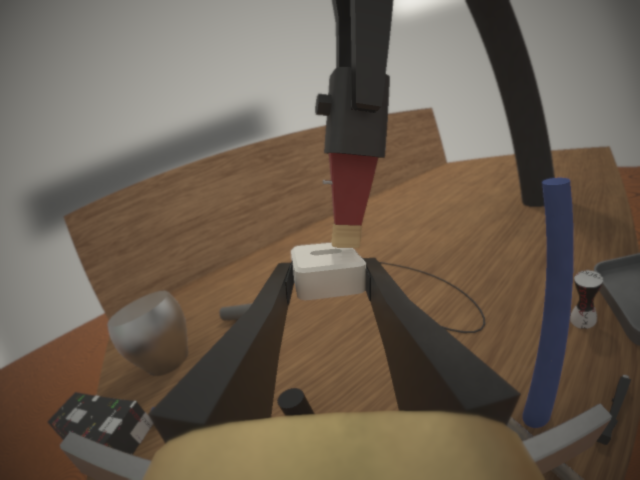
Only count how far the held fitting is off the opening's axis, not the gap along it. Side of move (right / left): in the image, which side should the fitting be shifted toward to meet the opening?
Left

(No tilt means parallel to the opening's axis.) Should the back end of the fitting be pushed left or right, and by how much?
Left, 7°
